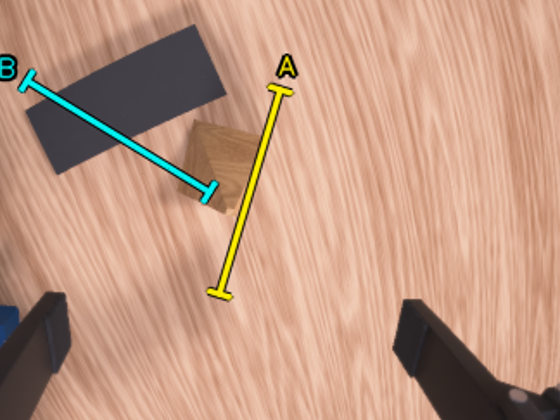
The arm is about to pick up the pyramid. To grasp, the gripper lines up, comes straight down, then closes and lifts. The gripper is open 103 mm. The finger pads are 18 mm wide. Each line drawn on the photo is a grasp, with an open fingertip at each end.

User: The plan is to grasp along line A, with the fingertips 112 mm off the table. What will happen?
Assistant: It's held firmly, and lifts cleanly.
